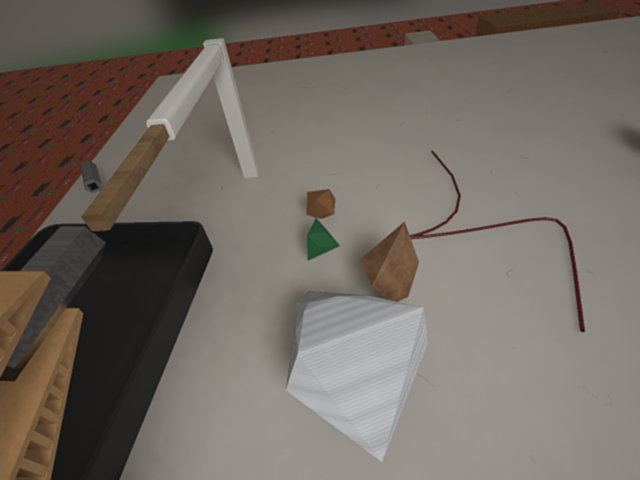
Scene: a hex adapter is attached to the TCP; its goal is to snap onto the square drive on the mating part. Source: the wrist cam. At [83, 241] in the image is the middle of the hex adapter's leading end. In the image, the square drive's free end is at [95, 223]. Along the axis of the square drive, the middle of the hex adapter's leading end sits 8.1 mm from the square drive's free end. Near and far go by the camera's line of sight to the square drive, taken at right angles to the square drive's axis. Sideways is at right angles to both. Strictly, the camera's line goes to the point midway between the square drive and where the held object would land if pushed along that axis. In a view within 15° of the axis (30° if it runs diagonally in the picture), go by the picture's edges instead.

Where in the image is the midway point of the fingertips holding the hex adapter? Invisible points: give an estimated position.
[41, 294]
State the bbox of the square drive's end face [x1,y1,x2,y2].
[80, 214, 110, 231]
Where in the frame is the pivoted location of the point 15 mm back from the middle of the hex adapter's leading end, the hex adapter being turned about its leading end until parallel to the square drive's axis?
[55, 281]
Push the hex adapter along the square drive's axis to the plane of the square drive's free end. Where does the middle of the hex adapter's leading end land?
[95, 223]
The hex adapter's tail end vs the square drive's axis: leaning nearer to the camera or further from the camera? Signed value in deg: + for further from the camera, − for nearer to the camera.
-1
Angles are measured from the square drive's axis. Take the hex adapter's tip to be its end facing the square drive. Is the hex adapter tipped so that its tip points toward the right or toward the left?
Its tip points toward the right.
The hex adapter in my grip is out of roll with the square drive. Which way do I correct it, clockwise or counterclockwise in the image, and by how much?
Counterclockwise, by 6°.
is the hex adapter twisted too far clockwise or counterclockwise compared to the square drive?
clockwise
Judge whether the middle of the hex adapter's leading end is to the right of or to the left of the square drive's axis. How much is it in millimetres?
left, 0.1 mm
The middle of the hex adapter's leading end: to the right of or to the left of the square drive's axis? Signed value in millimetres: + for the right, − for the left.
-0.1
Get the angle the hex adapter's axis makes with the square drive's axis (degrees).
3°
